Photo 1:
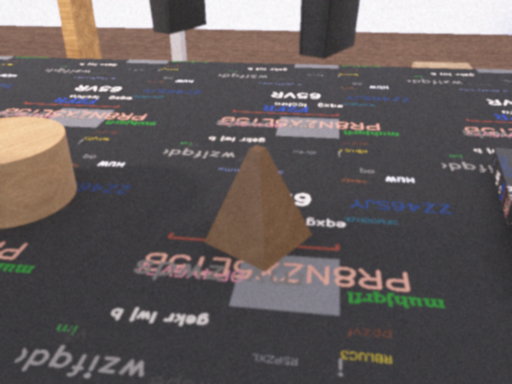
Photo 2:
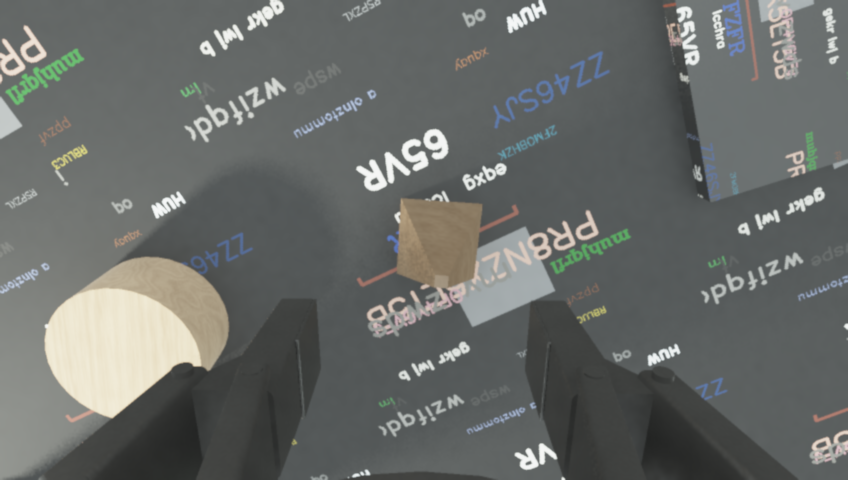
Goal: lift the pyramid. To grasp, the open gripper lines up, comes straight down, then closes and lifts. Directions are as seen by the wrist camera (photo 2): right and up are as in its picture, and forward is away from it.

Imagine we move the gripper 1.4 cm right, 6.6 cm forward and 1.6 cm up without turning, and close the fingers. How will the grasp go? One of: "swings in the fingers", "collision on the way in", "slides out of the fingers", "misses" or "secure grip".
secure grip

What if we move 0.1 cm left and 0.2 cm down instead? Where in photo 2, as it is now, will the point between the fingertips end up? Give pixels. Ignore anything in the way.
[420, 343]

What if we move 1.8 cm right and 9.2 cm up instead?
[482, 26]
